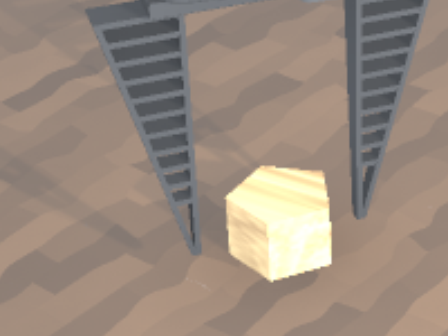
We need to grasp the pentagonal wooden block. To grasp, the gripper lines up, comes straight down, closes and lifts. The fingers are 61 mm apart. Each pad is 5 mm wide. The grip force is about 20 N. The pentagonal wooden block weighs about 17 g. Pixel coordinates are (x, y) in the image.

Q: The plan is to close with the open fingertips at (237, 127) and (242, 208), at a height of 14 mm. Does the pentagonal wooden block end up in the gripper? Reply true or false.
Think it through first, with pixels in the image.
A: Way in: a finger hits the pentagonal wooden block at (247, 189).
Answer: false
